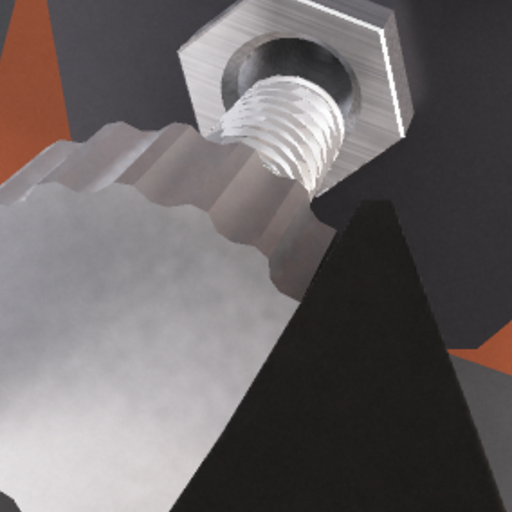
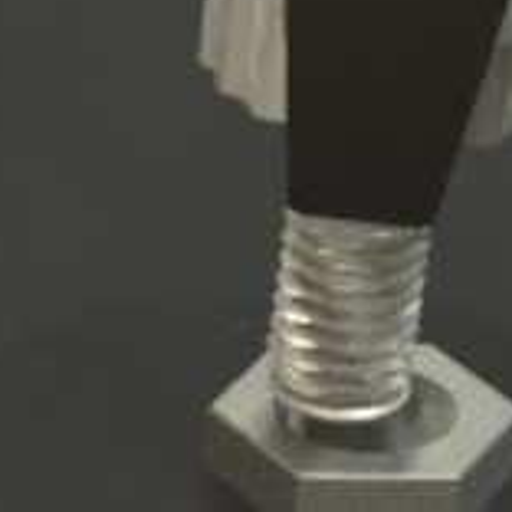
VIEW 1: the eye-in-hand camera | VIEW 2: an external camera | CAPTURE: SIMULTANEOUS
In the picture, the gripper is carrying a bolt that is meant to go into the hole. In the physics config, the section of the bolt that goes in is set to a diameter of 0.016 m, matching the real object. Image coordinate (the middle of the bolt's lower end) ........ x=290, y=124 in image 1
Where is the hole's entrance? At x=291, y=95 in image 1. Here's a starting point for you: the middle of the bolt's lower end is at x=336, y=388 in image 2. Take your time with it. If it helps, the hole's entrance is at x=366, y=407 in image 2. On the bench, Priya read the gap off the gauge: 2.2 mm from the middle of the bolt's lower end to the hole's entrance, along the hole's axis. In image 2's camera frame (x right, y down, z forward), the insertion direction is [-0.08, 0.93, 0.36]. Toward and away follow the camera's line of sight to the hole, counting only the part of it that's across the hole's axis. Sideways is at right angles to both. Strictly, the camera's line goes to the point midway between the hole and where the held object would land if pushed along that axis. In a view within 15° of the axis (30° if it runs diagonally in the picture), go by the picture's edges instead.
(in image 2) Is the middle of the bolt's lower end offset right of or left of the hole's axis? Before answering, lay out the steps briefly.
Tip at x=336, y=388, hole at x=366, y=407
Gap along the axis ≈ 2.2 mm
Pushed straight in, it lands at x=334, y=406
Its miss has a component of 31.7 px left
Scale that way ≈ 9.32 px/mm
Offset = 31.7 / 9.32 = 3.4 mm
So: left
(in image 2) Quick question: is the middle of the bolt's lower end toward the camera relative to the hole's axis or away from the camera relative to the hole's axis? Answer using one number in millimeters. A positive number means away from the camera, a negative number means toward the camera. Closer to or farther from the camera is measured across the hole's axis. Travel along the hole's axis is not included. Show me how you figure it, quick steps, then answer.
Image 2: tip at x=336, y=388, hole at x=366, y=407
Image 1: tip at x=290, y=124, hole at x=291, y=95
Let g be the gap along the axis, d the offset away from image 2's camera, and s the offset to the right in image 2
s ≈ -3.4 mm
In image 2 it looks 1.8 mm out along the axis: 0.88 g + 0.48 d = 1.8
In image 1 it looks 2.2 mm across the axis (right is positive): -0.82 d - 0.57 s = 2.2
Solving: g = 2.2 mm, d = -0.3 mm
So: -0.3
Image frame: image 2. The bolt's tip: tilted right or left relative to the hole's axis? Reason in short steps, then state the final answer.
Tip at x=336, y=388
10 mm back along its center line: x=347, y=305
If it were straight, that would be at x=342, y=305
The difference has a component of 5.2 px right
At about 9.38 px/mm, that's 5.2 / 9.38 = 0.6 mm
Its rear end leans asin(0.6 / 10) = 3° that way, so its tip points left
So: left
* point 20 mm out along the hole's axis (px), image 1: x=238, y=172
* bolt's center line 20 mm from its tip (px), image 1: x=236, y=199
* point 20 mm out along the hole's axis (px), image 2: x=379, y=241
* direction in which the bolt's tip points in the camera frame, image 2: [-0.13, 0.92, 0.36]
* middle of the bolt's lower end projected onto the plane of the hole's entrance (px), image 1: x=295, y=117
